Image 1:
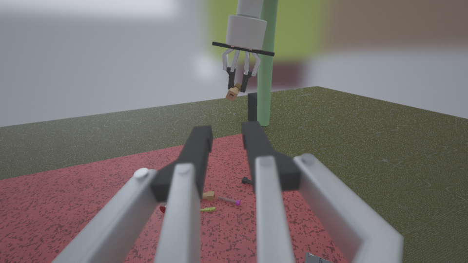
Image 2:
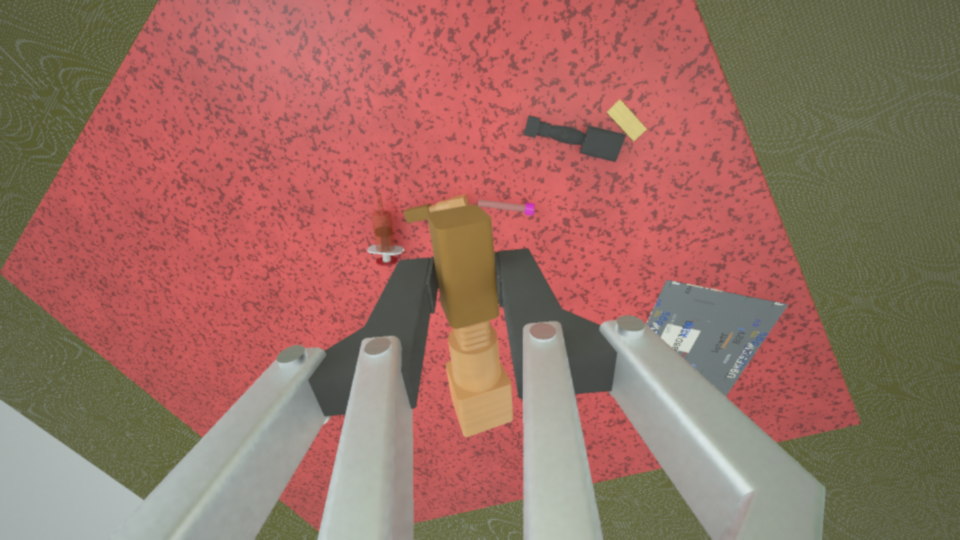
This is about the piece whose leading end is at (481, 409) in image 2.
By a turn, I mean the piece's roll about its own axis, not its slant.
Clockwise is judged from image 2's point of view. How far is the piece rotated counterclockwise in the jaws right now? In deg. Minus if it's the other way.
+16
